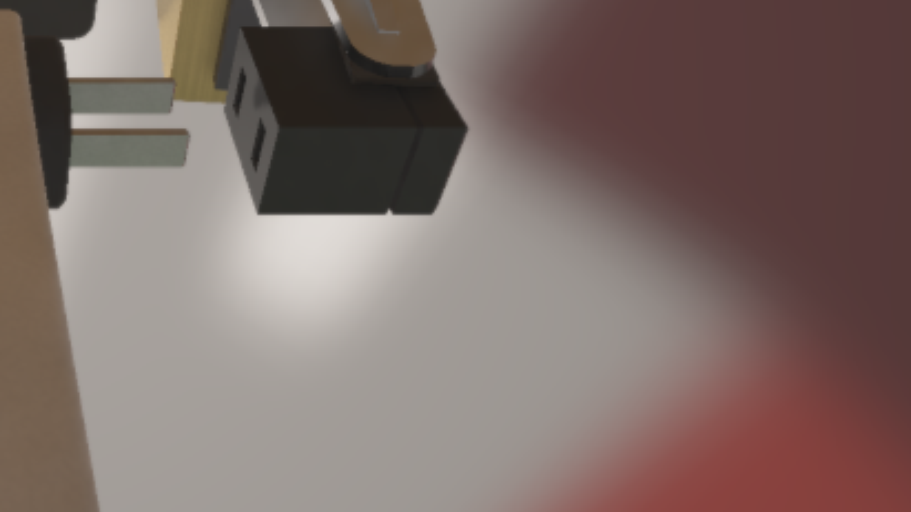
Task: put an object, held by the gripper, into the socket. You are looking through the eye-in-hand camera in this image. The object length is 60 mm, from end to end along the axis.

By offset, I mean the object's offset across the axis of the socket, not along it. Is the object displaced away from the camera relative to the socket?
Yes
